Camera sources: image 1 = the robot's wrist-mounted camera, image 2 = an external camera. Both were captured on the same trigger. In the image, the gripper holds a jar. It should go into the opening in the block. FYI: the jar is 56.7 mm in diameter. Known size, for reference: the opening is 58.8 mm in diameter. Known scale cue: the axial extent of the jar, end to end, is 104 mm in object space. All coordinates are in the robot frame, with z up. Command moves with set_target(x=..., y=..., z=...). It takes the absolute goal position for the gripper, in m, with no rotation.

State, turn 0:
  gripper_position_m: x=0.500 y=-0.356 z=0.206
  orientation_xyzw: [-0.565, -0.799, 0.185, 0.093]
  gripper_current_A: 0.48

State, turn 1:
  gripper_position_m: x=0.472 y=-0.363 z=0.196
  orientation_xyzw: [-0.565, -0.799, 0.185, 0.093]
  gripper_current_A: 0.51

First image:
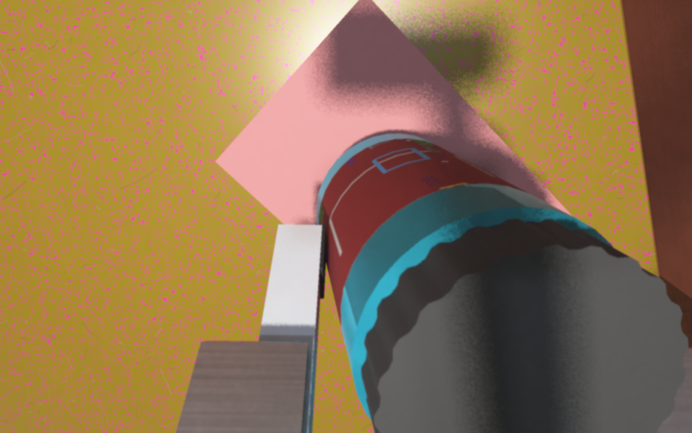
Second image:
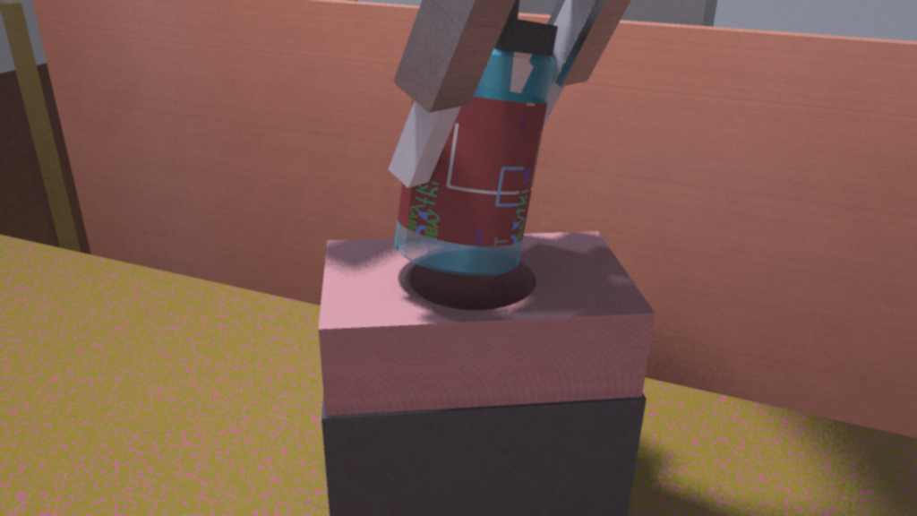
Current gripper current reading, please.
0.51 A

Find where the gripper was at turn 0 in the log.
x=0.500 y=-0.356 z=0.206
